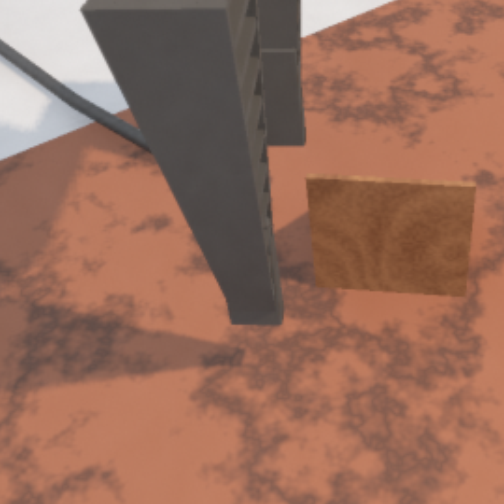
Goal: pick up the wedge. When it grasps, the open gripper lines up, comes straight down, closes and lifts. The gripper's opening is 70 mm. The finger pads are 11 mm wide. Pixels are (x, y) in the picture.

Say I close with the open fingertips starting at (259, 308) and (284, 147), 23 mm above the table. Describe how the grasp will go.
The fingers miss it, and close on air.
